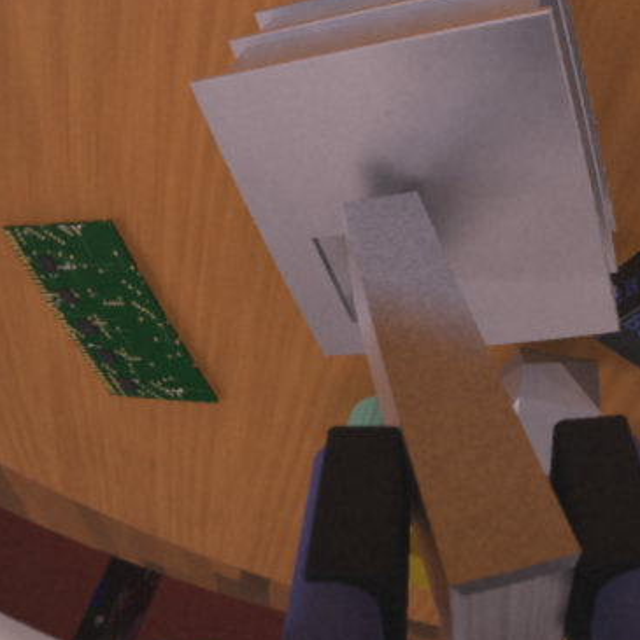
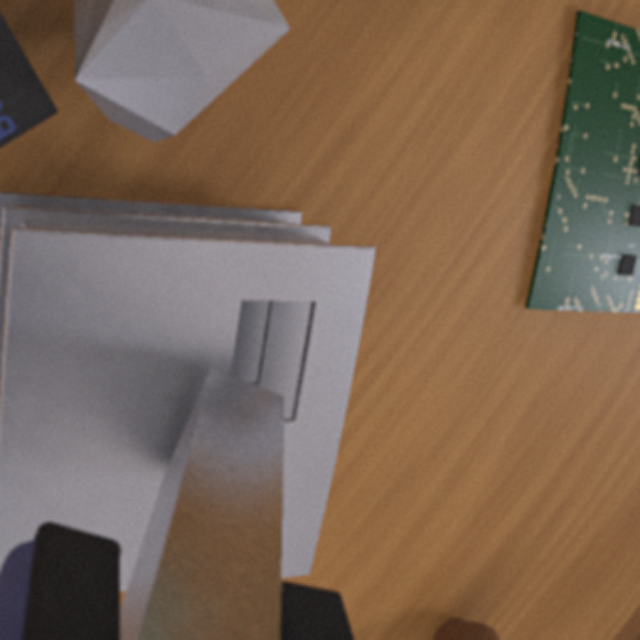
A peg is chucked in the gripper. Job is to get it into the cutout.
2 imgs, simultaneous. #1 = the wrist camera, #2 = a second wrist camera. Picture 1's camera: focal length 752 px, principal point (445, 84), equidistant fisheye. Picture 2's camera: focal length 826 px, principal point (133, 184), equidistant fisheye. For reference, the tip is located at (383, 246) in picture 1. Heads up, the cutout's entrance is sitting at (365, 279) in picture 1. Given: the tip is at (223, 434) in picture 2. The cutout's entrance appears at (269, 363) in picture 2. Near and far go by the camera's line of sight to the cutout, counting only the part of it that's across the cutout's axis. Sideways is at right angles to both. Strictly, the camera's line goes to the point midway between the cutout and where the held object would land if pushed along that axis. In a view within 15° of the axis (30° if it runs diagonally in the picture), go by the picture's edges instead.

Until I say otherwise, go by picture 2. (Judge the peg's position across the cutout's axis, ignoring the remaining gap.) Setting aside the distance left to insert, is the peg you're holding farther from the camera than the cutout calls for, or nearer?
Farther
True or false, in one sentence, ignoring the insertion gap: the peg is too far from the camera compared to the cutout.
True, it is too far from the camera.
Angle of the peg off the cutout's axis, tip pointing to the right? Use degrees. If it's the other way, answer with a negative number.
16.0
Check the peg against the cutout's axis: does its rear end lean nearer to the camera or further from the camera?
nearer
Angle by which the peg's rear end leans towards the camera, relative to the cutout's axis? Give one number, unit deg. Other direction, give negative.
17.7
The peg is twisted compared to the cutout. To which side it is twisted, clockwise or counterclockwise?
Clockwise
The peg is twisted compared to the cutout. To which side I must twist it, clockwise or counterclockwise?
Counterclockwise
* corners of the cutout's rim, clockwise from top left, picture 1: (311, 238), (380, 230), (417, 318), (352, 323)
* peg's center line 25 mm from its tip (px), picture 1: (412, 334)
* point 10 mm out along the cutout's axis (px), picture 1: (353, 315)
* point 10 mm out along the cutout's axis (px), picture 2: (292, 385)
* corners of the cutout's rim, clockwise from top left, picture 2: (241, 299), (316, 301), (295, 421), (222, 424)
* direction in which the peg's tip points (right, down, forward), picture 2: [0.17, -0.12, 0.98]
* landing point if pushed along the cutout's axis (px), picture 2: (214, 423)
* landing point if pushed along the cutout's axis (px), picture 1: (388, 230)
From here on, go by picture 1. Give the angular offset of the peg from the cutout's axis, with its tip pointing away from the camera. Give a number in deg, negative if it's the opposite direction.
13.2
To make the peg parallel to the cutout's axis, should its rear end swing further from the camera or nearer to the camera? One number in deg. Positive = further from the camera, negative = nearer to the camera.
13.2
